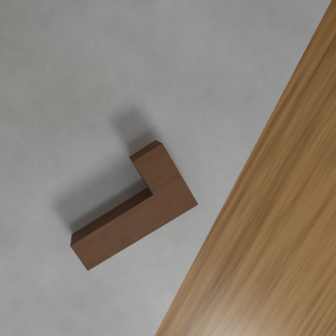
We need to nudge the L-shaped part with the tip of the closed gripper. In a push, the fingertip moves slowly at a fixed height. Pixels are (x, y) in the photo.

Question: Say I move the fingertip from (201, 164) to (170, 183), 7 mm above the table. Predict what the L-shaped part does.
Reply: It slides along with almost no turn.
